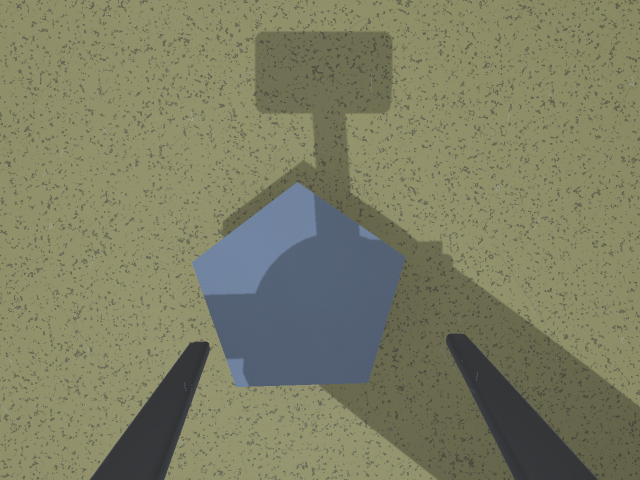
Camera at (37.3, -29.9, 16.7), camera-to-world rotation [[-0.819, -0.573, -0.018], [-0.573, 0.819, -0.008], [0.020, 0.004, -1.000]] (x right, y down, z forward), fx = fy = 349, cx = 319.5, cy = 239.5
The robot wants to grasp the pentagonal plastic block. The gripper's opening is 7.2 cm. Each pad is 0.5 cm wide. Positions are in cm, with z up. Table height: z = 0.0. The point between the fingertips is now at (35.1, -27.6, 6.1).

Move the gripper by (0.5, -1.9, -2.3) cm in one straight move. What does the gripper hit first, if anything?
The pentagonal plastic block

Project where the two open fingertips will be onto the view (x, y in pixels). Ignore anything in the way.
(247, 275) and (441, 270)

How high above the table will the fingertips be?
3.8 cm

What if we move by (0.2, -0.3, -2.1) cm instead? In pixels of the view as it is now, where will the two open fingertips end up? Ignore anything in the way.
(228, 318) and (425, 313)

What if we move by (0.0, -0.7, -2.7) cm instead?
(241, 309) and (429, 304)

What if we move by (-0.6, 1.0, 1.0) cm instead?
(197, 399) and (458, 390)
